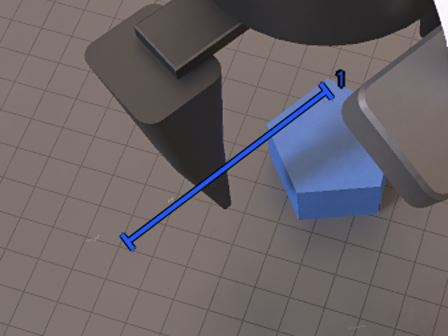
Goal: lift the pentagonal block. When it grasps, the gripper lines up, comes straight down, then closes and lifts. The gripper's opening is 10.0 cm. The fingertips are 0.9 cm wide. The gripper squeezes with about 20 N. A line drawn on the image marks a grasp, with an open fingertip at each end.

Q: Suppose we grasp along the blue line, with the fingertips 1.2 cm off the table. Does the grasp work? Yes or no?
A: No
